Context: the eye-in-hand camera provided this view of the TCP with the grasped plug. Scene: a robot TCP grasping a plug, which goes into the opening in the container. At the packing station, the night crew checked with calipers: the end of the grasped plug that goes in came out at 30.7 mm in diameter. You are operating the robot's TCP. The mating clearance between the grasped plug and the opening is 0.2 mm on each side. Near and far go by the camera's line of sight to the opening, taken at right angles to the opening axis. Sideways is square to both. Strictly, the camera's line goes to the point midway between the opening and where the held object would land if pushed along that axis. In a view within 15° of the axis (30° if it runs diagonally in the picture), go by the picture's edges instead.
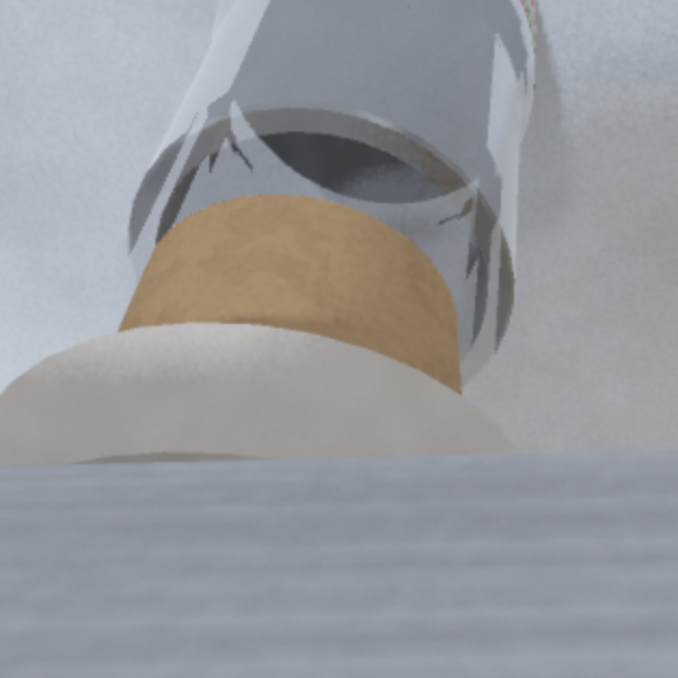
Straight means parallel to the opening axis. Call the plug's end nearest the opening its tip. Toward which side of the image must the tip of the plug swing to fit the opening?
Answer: Right
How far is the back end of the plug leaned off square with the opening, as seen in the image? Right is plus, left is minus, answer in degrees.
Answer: 4°
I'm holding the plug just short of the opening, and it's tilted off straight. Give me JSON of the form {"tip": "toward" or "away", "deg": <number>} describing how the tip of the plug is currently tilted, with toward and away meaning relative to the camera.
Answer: {"tip": "toward", "deg": 7}
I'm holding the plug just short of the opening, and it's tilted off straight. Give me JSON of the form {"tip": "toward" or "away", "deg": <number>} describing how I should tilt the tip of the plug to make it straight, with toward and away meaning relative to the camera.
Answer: {"tip": "away", "deg": 7}
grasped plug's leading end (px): [303, 319]
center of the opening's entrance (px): [324, 285]
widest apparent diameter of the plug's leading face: 317 px
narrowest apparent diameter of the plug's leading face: 219 px
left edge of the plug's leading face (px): [143, 282]
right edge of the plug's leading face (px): [450, 354]
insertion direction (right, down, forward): [-0.01, -0.71, 0.71]
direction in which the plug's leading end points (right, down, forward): [-0.03, -0.80, 0.60]
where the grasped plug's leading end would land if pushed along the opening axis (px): [312, 284]
